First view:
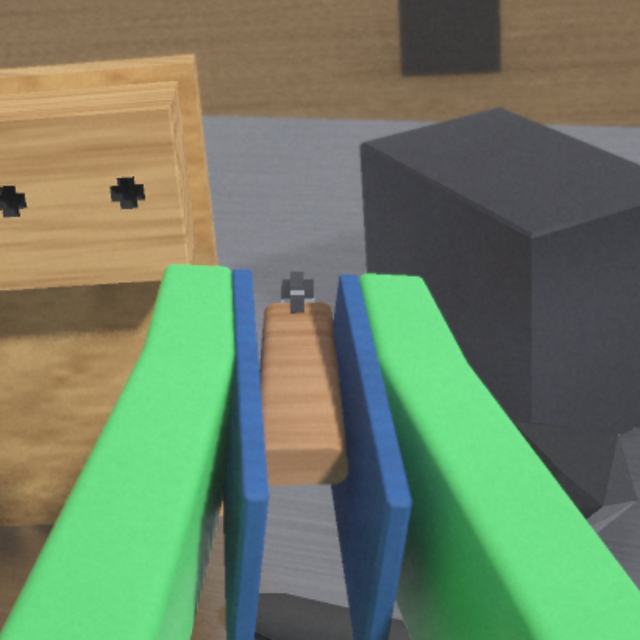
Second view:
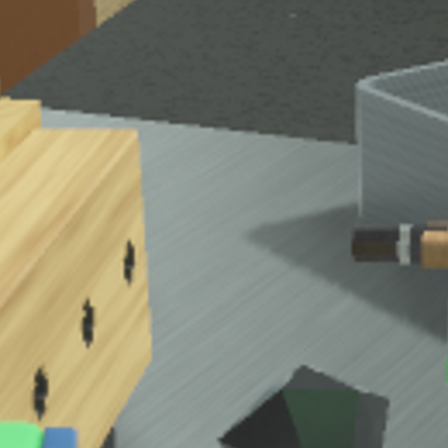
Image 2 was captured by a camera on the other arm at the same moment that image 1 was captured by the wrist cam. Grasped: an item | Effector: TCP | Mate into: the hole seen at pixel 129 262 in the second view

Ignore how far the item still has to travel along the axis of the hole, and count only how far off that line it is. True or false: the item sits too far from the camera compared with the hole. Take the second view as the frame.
True

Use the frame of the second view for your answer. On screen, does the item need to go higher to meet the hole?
No
